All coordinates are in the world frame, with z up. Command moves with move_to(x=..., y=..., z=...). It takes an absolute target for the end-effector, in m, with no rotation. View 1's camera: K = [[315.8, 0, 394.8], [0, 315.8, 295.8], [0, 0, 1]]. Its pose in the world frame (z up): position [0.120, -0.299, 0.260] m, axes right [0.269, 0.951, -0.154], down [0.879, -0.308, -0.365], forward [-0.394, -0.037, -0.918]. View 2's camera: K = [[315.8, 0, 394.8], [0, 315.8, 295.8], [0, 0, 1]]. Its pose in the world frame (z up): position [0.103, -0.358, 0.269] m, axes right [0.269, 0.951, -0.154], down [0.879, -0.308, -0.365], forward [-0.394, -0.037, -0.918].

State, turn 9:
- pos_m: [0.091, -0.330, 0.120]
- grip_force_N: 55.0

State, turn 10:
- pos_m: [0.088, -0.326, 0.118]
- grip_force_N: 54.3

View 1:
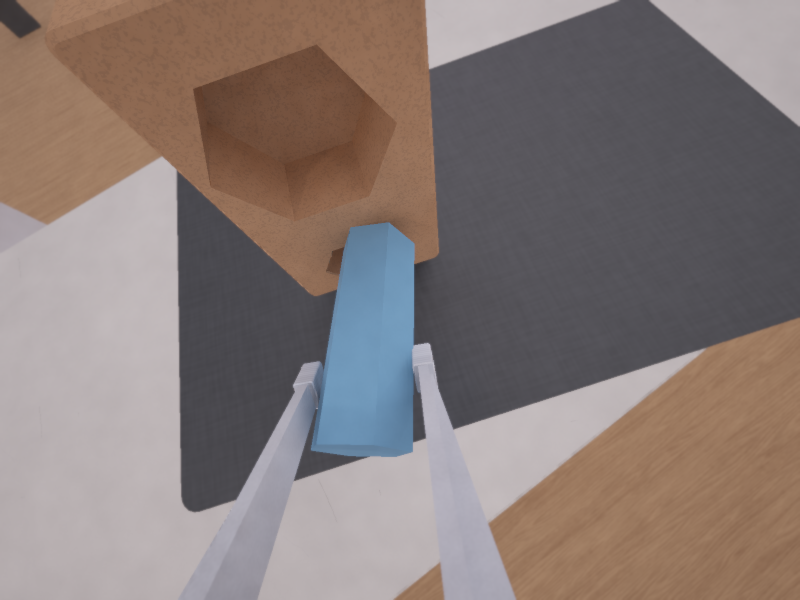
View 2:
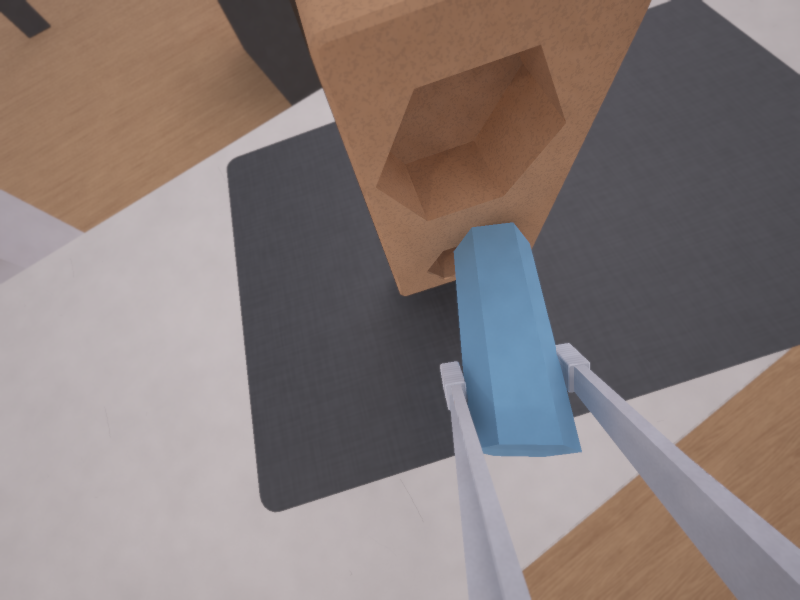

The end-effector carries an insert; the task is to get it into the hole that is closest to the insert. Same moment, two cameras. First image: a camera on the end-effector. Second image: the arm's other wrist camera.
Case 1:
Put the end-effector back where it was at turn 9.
move_to(x=0.091, y=-0.330, z=0.120)

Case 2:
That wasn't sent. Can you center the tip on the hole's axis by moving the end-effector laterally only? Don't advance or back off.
move_to(x=0.088, y=-0.340, z=0.099)

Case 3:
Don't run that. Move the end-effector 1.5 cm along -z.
move_to(x=0.088, y=-0.326, z=0.103)
